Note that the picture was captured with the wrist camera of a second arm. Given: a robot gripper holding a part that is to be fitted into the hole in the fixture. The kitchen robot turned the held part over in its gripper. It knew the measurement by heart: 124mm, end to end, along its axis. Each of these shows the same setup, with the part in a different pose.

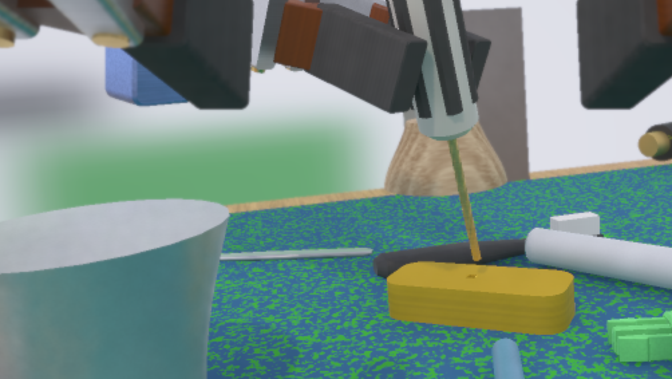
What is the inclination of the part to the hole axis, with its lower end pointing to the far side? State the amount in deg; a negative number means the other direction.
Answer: 18.4

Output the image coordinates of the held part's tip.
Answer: [477, 258]

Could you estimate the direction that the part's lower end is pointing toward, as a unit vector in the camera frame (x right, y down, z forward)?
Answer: [0.21, 0.88, 0.42]

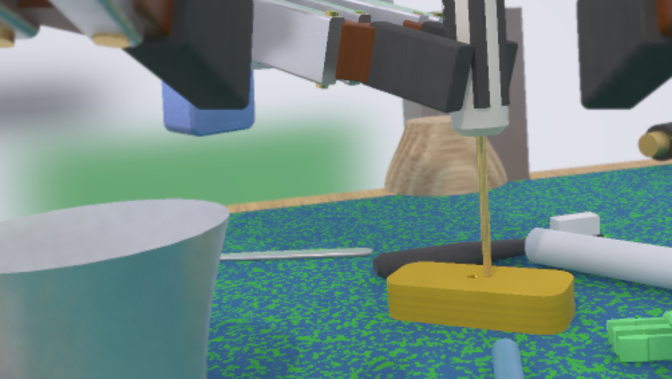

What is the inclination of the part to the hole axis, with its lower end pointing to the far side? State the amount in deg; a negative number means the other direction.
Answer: 0.0

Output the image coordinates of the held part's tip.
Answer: [488, 276]

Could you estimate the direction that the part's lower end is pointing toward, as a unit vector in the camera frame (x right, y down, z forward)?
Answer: [0.07, 0.99, 0.13]

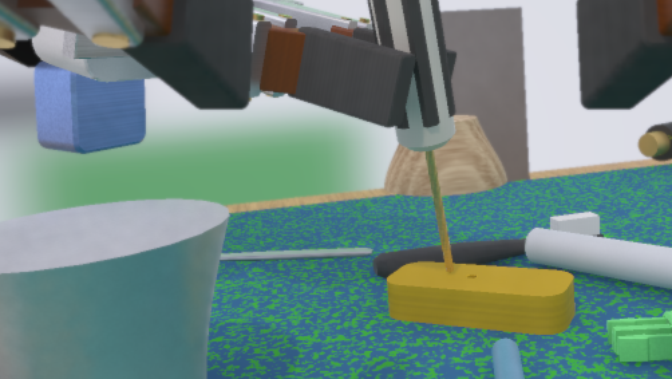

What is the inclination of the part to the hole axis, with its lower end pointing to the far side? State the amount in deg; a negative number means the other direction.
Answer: 15.9

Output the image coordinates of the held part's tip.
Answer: [450, 270]

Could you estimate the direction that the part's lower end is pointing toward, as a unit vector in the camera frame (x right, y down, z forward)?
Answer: [0.17, 0.91, 0.39]

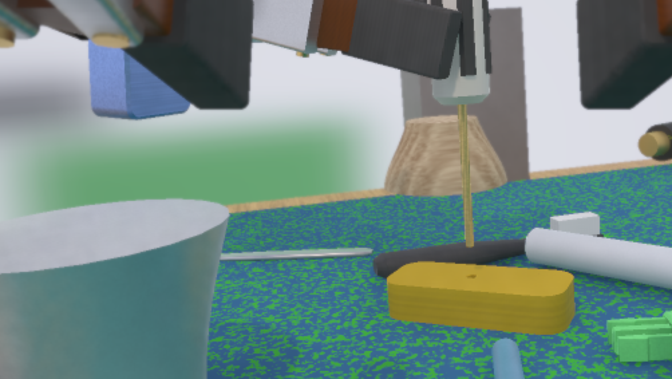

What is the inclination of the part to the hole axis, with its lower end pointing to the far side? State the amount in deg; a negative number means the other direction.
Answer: 0.0

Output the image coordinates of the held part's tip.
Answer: [470, 246]

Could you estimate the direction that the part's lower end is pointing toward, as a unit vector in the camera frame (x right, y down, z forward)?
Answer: [0.07, 0.99, 0.13]

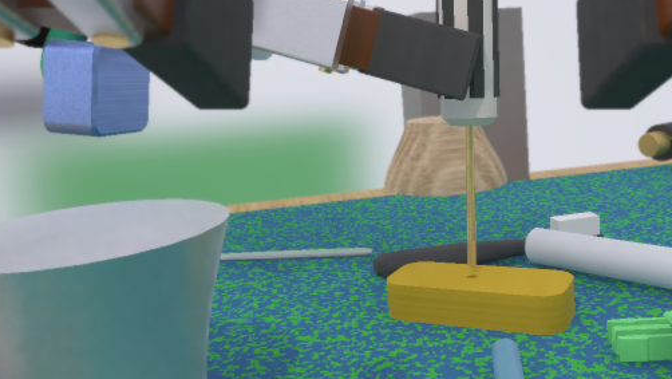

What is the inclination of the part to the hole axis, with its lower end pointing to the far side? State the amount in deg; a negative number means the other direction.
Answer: -2.5

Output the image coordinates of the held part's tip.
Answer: [472, 266]

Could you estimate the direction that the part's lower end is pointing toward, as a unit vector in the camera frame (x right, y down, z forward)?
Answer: [0.03, 1.00, 0.09]

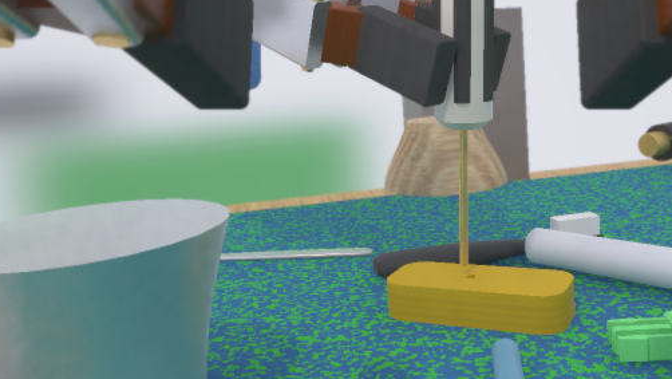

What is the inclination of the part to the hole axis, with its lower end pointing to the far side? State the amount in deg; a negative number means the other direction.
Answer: 5.9

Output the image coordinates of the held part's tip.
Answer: [463, 265]

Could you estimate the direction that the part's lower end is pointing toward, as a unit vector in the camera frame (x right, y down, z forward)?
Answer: [0.02, 0.97, 0.23]

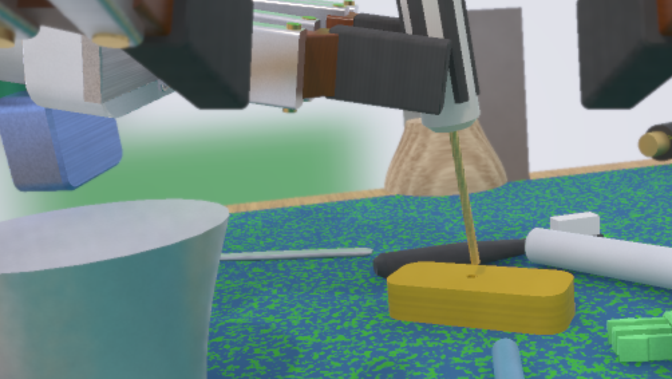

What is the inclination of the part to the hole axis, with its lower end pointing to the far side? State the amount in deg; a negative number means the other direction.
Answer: 8.8

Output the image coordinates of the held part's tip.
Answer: [475, 263]

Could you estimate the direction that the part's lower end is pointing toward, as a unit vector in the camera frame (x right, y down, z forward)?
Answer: [0.18, 0.95, 0.27]

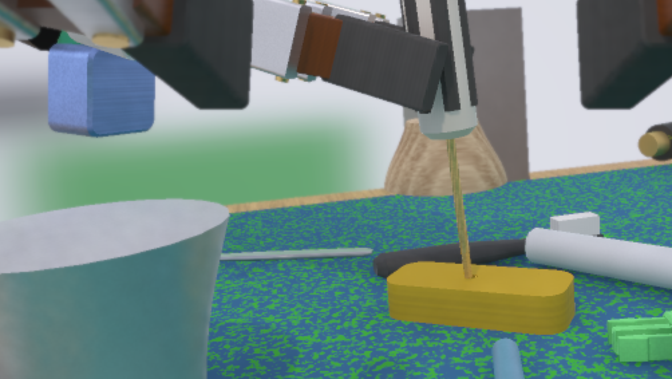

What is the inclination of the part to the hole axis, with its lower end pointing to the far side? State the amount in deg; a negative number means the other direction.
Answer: 2.5

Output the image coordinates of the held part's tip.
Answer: [468, 277]

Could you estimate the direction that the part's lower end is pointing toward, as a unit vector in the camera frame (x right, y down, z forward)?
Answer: [0.14, 0.98, 0.16]
